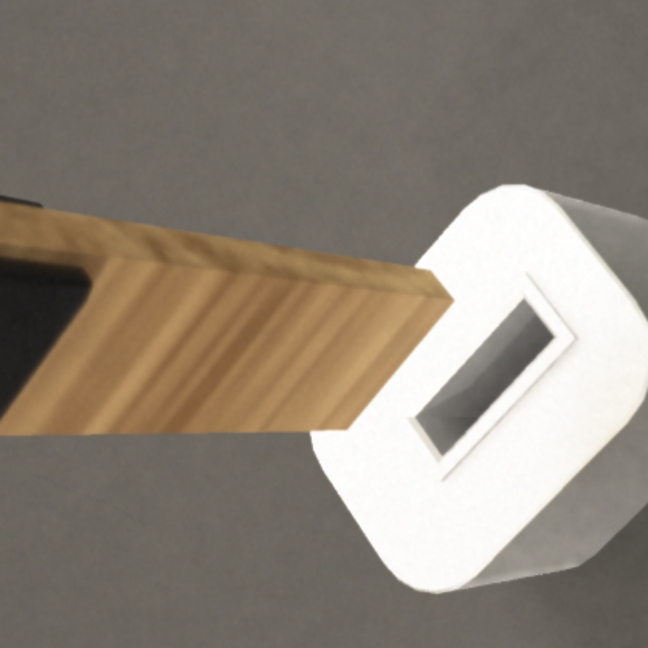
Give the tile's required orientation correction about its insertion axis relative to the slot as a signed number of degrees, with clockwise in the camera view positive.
2°
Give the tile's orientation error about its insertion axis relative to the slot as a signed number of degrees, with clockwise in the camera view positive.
-2°
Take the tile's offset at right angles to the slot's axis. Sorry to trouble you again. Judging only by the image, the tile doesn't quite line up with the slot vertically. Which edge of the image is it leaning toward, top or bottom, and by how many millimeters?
Top, 2 mm
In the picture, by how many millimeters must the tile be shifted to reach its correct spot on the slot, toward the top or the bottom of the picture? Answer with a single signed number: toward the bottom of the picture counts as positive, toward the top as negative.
+2 mm
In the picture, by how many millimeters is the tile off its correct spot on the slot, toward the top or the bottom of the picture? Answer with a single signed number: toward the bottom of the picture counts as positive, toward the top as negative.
-2 mm
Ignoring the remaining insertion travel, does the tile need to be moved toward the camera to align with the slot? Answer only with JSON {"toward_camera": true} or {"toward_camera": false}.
{"toward_camera": false}
